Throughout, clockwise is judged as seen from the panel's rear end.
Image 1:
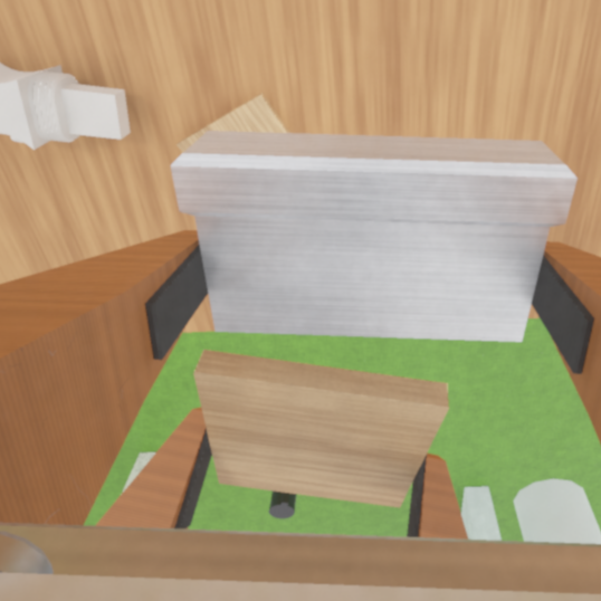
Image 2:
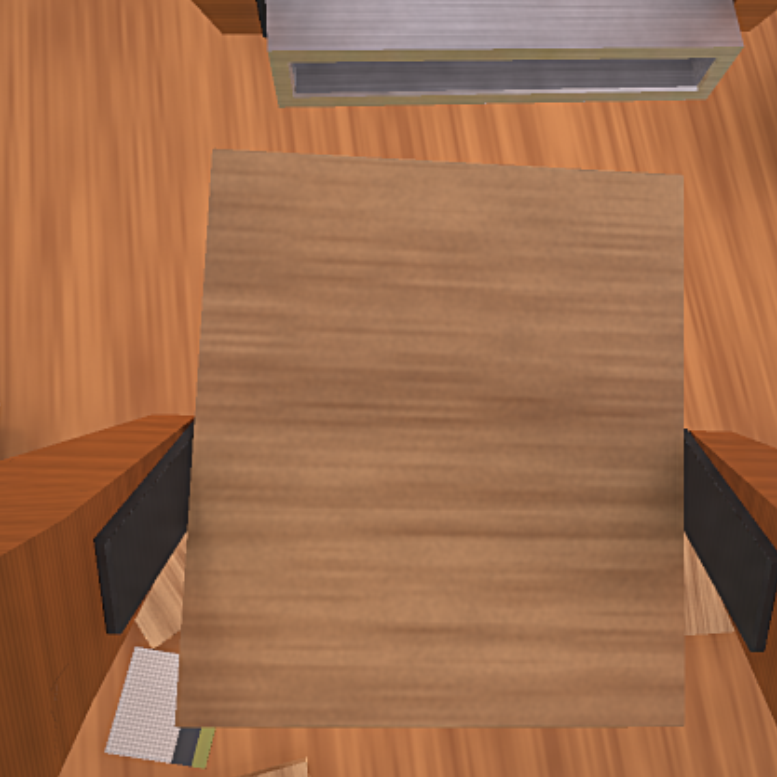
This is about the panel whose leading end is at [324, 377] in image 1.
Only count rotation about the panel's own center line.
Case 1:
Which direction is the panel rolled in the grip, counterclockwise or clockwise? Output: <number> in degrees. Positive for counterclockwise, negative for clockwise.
-4

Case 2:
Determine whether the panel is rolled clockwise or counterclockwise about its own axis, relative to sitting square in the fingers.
clockwise

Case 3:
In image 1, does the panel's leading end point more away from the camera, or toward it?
toward
